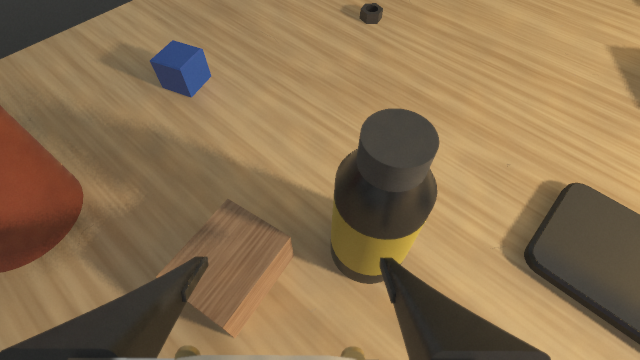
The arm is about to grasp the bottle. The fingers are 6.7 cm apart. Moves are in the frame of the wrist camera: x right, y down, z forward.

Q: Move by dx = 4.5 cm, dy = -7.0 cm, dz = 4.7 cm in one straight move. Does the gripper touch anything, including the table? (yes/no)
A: yes

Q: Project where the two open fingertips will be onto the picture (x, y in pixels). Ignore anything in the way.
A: (322, 107) and (449, 108)

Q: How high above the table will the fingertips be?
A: 6.5 cm

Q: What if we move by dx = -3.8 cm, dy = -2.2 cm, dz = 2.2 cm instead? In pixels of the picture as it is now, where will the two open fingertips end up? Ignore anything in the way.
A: (140, 201) and (288, 201)

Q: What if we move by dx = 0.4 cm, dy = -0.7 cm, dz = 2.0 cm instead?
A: (230, 235) and (379, 236)

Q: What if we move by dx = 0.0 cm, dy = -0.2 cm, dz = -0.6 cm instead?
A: (203, 258) and (382, 259)

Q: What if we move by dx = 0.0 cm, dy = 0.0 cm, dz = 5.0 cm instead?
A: (238, 238) and (363, 239)

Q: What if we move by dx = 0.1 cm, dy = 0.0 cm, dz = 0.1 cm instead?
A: (211, 260) and (381, 261)

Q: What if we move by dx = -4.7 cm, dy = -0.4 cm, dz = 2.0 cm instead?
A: (117, 241) and (266, 242)

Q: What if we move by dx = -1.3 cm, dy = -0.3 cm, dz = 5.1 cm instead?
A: (214, 232) and (338, 232)

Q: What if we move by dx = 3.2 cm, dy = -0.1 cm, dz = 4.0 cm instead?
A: (296, 241) and (428, 241)
